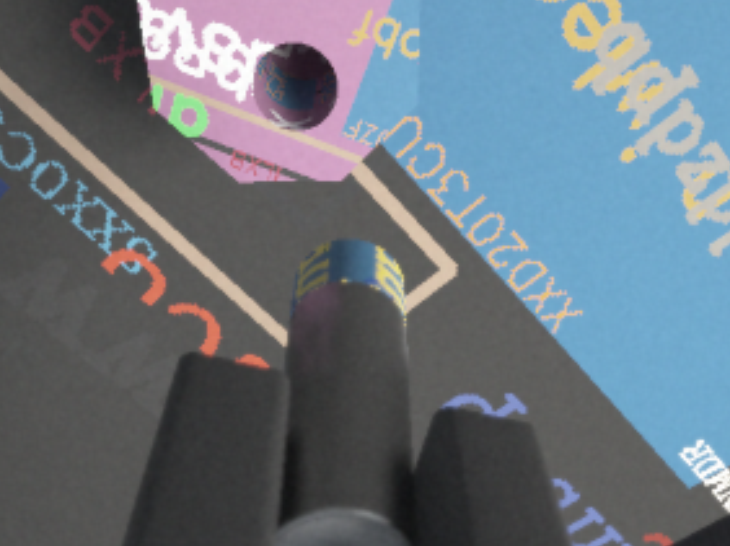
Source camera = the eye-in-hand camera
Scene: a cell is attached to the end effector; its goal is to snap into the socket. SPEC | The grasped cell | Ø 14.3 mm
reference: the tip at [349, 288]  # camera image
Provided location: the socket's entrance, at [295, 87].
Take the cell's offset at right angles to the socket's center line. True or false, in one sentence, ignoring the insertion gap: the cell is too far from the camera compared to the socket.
True, it is too far from the camera.
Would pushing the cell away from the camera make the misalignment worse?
Yes
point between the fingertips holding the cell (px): [344, 459]
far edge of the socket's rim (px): [291, 130]
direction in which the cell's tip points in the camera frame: [0.02, -0.67, 0.74]
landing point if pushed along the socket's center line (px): [356, 107]
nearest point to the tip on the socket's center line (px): [261, 263]
